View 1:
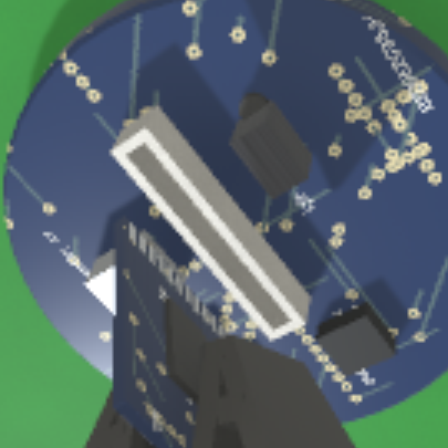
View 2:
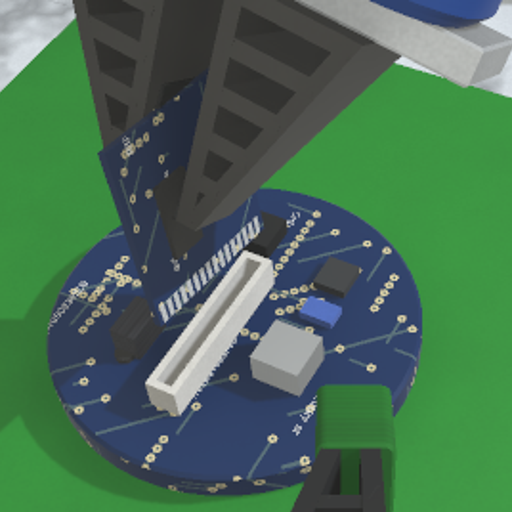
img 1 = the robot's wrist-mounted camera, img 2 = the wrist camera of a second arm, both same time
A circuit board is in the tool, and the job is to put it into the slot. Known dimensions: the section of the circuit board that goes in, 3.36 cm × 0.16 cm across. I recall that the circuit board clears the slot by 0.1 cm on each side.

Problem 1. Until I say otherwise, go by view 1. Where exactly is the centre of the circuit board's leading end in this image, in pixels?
[196, 303]
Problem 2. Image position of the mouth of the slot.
[213, 242]
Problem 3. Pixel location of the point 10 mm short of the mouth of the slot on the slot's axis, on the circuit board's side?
[200, 282]
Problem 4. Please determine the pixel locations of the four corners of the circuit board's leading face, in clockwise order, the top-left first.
[115, 221], [125, 215], [265, 373], [256, 378]
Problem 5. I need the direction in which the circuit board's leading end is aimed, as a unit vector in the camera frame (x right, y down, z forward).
[-0.07, -0.67, 0.74]
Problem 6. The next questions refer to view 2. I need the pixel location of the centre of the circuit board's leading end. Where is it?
[212, 275]
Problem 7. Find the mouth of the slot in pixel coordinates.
[210, 319]
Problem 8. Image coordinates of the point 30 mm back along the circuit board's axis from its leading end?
[172, 132]
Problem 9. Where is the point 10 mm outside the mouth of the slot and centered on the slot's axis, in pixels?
[204, 286]
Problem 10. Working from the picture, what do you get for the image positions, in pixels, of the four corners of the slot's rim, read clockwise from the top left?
[247, 257], [261, 263], [171, 386], [156, 380]
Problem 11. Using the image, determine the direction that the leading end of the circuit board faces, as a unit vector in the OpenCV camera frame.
[0.15, 0.70, 0.70]
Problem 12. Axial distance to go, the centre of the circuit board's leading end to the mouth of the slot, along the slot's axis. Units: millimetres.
12.4 mm
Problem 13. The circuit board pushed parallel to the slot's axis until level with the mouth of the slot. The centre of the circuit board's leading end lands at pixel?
[220, 317]
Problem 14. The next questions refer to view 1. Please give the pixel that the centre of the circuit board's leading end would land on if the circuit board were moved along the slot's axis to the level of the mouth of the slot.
[211, 253]
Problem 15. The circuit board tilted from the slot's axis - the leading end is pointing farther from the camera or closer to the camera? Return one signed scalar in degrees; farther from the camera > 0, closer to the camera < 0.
+4.5
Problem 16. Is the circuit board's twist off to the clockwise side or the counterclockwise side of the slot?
clockwise
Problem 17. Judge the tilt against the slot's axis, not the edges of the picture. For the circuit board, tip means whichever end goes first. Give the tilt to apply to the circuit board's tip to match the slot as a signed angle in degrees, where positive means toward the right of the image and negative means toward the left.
+13.4°
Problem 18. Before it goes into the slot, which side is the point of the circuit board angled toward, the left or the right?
It's angled toward the left.
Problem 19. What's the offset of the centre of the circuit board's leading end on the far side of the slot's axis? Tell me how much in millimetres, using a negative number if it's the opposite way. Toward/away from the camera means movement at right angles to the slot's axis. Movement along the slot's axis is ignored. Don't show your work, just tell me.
+1.9
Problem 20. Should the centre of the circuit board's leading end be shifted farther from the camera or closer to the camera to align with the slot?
Closer
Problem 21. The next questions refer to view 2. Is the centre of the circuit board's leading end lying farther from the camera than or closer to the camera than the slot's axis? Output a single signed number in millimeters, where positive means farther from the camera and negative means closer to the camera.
+0.2
